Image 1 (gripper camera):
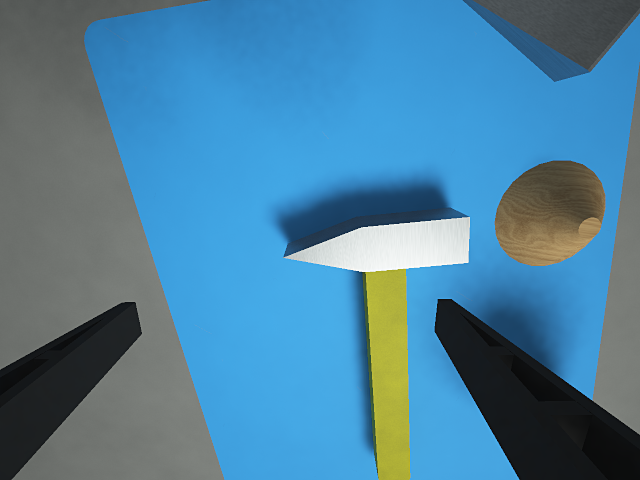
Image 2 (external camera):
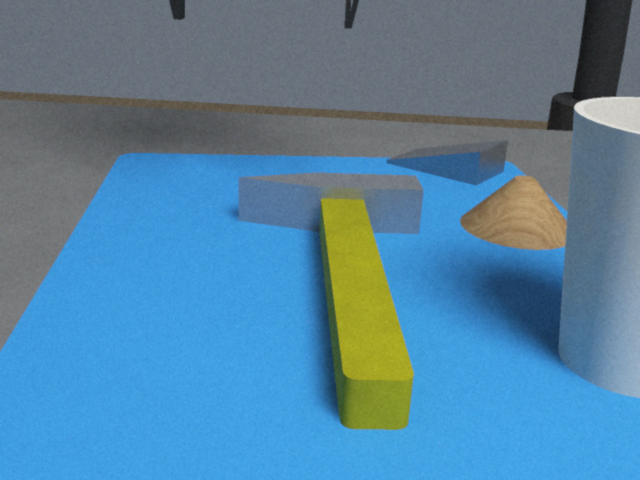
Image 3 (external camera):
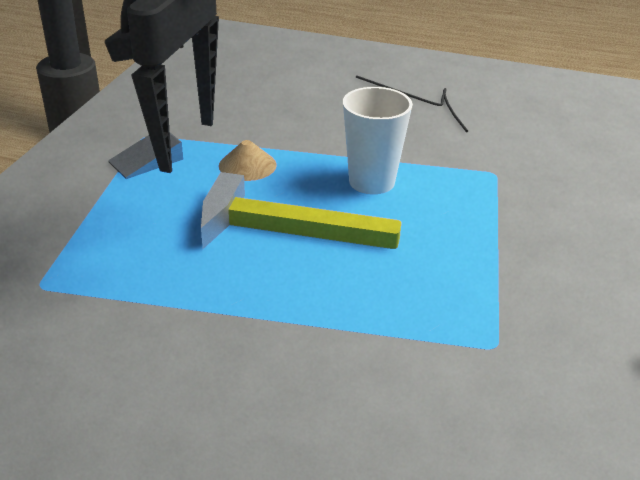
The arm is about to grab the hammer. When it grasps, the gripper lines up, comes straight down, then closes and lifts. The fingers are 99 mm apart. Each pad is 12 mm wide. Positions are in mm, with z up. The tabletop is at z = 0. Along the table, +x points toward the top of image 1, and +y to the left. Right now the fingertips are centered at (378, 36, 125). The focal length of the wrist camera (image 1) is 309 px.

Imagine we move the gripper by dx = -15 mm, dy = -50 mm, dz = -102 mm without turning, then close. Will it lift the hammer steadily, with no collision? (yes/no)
no

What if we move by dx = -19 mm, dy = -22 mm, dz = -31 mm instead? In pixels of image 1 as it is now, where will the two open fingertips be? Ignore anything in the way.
(233, 319) and (455, 316)

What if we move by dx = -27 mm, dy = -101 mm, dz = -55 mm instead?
(397, 307) and (585, 306)

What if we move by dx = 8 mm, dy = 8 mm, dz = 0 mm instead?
(110, 295) and (414, 292)

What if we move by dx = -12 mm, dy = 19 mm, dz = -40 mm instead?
(150, 293) and (362, 291)

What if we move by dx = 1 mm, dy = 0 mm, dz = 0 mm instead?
(138, 315) and (436, 312)

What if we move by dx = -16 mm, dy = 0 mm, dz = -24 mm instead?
(177, 321) and (411, 319)

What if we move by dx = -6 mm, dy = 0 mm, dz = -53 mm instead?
(200, 272) and (397, 270)

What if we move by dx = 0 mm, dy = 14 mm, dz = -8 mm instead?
(111, 305) and (387, 303)
